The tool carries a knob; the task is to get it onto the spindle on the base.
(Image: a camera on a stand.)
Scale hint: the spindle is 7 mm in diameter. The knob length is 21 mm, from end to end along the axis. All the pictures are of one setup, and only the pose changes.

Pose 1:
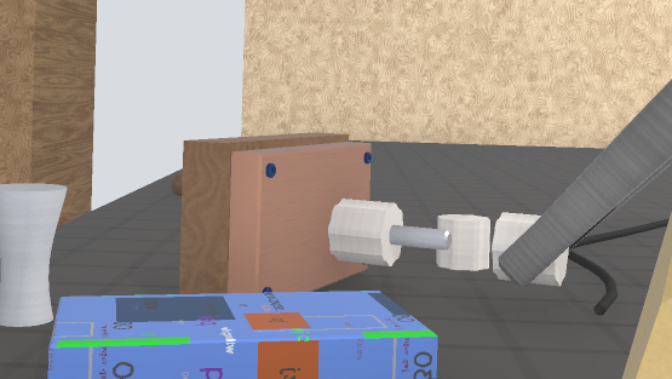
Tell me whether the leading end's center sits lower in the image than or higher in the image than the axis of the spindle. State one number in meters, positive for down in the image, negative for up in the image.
0.0000

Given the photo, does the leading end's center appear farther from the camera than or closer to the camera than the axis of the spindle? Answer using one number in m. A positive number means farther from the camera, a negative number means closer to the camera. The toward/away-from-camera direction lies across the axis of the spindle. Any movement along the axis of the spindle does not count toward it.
0.0000
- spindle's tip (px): (449, 240)

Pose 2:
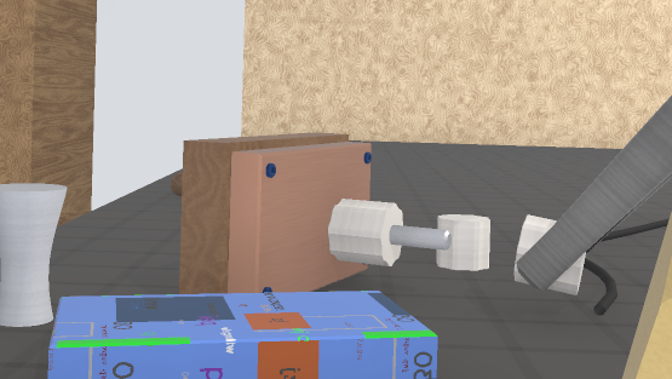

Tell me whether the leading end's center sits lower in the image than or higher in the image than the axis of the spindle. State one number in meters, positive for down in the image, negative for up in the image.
0.0000

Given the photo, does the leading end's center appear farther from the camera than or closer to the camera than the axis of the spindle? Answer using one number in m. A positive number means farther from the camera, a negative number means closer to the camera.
0.0000
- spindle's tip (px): (449, 240)

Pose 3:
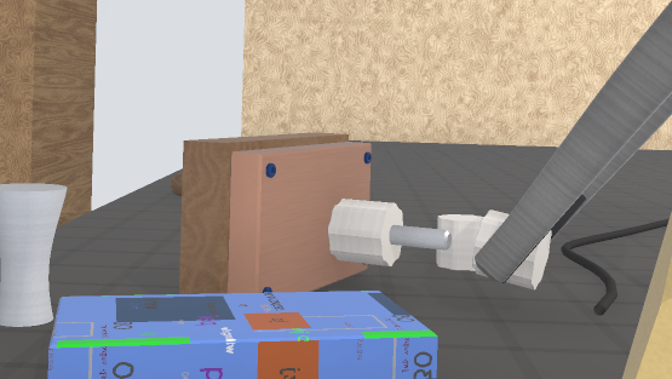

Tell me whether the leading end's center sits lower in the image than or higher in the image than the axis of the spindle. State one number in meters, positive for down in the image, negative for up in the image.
-0.0008

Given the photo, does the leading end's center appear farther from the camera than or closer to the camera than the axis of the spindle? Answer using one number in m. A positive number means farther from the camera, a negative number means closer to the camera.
0.0025
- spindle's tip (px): (449, 240)

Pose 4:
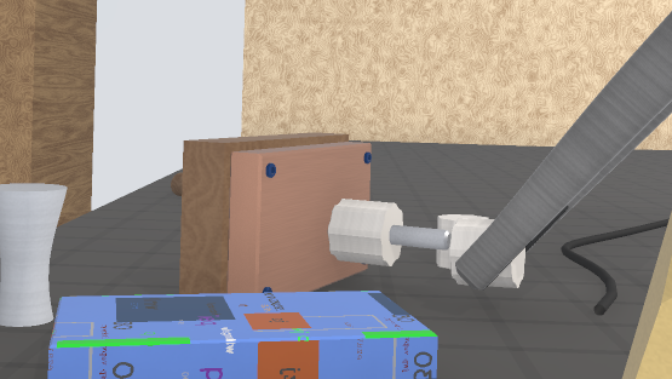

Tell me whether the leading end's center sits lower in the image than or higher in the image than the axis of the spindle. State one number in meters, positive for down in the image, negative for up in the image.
0.0033

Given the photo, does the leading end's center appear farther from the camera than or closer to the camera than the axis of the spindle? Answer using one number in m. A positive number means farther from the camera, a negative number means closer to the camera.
-0.0023
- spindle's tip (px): (449, 240)

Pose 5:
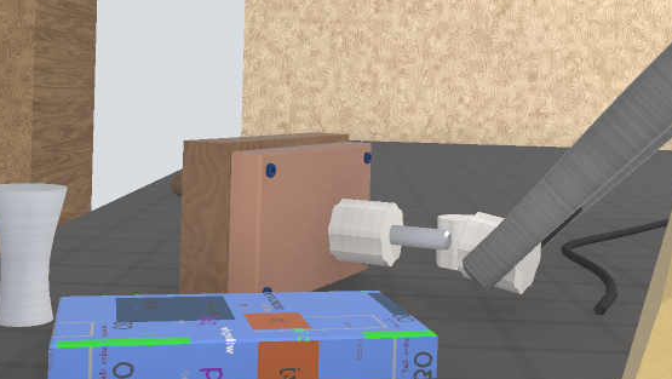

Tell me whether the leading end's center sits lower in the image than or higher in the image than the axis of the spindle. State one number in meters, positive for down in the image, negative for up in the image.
0.0006

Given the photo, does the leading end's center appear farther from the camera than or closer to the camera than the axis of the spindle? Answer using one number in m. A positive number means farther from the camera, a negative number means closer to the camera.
-0.0039
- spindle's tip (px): (449, 240)

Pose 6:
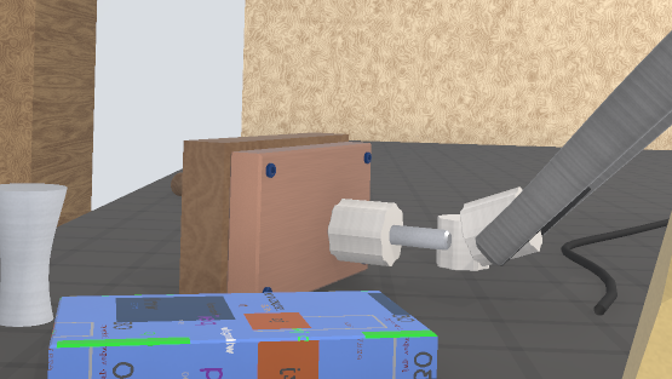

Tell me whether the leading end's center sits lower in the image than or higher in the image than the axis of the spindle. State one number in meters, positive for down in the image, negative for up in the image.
-0.0027

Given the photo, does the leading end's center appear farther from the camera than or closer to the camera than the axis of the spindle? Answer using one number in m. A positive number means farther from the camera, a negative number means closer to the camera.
0.0045
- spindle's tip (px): (449, 240)

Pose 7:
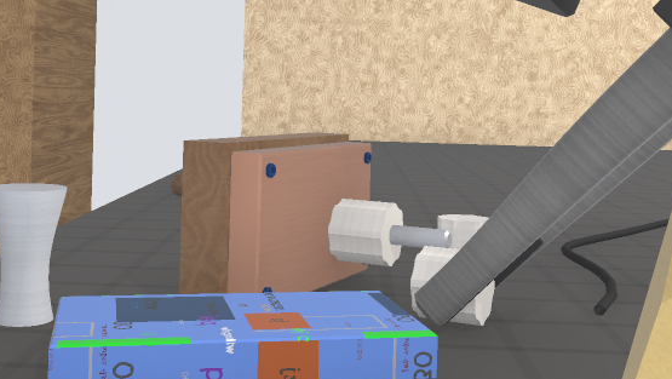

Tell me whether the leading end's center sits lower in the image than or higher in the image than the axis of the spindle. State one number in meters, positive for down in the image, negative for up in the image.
0.0144

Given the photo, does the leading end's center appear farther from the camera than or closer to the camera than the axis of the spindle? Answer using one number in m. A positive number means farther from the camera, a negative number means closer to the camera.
-0.0264
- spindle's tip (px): (449, 240)

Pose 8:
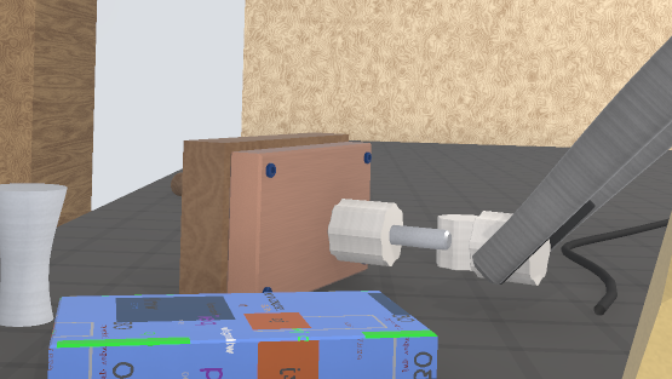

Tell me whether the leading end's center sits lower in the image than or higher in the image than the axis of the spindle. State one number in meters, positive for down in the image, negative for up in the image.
0.0001

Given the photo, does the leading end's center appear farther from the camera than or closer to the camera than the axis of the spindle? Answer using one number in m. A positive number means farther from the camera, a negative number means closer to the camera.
-0.0014
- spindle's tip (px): (449, 240)
